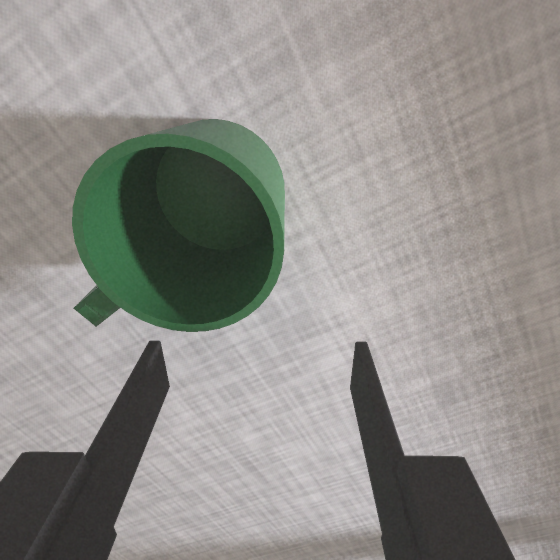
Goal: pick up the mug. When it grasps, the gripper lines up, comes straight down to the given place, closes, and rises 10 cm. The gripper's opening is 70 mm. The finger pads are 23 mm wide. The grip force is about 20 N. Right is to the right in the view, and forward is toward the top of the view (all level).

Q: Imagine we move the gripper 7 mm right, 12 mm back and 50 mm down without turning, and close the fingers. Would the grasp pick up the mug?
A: No

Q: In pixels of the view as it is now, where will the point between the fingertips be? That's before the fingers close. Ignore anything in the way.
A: (278, 316)

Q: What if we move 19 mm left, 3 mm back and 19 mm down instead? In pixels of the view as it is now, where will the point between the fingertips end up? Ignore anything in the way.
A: (216, 340)

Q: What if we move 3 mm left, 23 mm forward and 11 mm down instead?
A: (251, 296)
